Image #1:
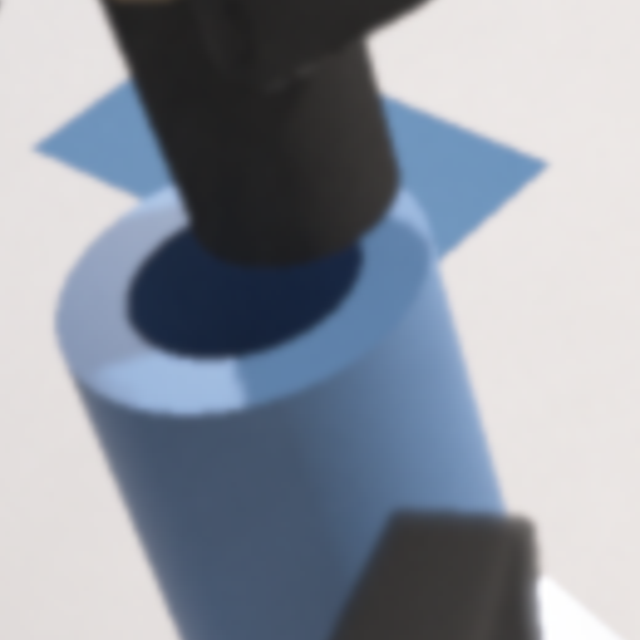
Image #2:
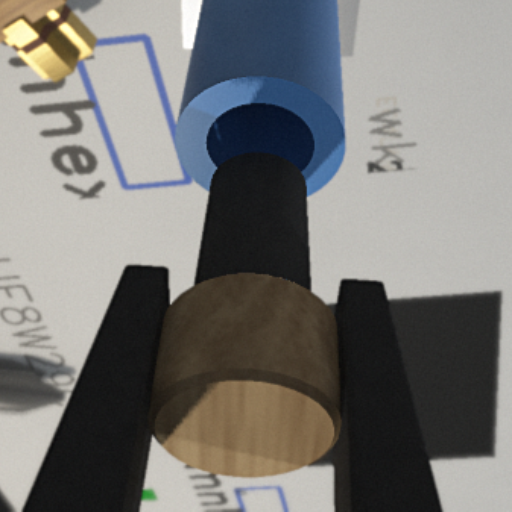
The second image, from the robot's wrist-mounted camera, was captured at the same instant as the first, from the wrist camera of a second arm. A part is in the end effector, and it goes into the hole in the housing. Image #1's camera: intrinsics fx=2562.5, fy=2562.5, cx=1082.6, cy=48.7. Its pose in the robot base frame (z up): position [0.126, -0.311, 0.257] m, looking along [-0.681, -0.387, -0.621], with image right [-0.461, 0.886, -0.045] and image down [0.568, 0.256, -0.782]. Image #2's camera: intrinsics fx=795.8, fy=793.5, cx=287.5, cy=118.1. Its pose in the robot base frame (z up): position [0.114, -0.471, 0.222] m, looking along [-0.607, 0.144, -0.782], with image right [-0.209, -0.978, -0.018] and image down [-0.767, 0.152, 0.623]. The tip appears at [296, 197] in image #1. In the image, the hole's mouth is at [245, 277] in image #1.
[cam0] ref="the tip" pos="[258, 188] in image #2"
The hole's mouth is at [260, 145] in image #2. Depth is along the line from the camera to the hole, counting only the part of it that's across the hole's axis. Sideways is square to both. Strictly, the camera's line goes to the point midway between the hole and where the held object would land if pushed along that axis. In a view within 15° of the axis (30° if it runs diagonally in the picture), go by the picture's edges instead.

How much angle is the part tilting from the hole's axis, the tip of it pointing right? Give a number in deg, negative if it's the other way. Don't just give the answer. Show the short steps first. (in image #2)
Tip at [258, 188]
30 mm back along its center line: [250, 331]
If it were straight, that would be at [248, 331]
The difference has a component of 1.4 px right
At about 6.91 px/mm, that's 1.4 / 6.91 = 0.2 mm
Its tail end leans asin(0.2 / 30) = 0° that way
Final answer: 0

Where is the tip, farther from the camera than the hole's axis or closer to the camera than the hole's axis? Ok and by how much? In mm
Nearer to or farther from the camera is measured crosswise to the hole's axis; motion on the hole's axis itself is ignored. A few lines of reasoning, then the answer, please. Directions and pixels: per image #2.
Image #2: tip at [258, 188], hole at [260, 145]
Image #1: tip at [296, 197], hole at [245, 277]
Let g be the gap along the axis, d the offset away from image #2's camera, and s the offset to the right in image #2
s ≈ 0.2 mm
In image #2 it looks 7.5 mm out along the axis: 0.65 g + 0.76 d = 7.5
In image #1 it looks 5.7 mm across the axis (right is positive): 0.94 d - 0.34 s = 5.7
Solving: g = 4.4 mm, d = 6.1 mm
Final answer: farther, 6.1 mm

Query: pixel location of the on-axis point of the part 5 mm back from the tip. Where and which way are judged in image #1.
[281, 150]

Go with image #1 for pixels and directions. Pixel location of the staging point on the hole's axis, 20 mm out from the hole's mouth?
[179, 85]

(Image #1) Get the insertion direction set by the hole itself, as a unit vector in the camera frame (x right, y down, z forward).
[0.05, 0.78, 0.62]

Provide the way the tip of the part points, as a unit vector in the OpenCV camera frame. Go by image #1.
[0.05, 0.78, 0.62]

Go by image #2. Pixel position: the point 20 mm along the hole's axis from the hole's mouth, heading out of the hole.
[254, 229]

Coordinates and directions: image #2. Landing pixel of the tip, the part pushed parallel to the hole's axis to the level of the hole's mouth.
[259, 171]

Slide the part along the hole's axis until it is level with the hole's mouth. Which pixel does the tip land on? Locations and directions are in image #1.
[309, 237]
